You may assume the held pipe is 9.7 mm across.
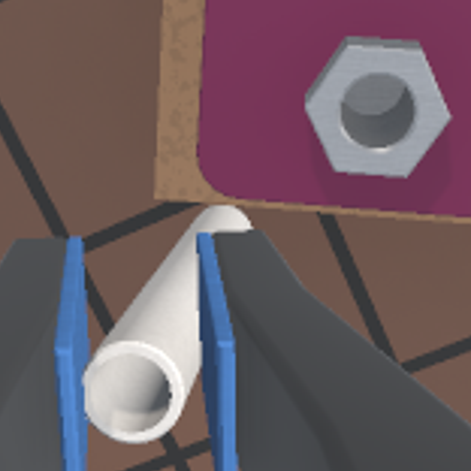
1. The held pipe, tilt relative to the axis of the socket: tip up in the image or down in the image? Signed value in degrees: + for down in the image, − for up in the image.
8

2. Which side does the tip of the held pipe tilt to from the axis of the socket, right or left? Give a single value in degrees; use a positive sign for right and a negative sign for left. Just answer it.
2

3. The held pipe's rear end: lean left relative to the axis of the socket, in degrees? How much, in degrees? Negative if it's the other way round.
2

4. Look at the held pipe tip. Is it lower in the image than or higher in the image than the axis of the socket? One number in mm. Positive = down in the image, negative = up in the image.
16.8

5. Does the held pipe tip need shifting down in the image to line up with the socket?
No

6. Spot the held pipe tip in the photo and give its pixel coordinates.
x=222, y=235

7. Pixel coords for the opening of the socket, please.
x=377, y=113

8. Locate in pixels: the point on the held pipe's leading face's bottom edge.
x=221, y=266

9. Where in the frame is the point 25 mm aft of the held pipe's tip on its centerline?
x=205, y=264

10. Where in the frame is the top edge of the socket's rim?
x=379, y=75

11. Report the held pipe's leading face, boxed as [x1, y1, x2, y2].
[191, 204, 252, 266]

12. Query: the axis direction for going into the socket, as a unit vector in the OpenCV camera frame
[0.06, -0.41, 0.91]

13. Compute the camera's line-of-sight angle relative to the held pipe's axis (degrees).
10

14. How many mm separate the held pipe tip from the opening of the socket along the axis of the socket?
Unclear from nearly end-on: probably 9 to 32 mm. A look from the side would help.

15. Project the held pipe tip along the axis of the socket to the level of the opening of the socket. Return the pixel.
x=227, y=212

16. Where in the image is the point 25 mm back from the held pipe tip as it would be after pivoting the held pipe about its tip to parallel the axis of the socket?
x=210, y=288
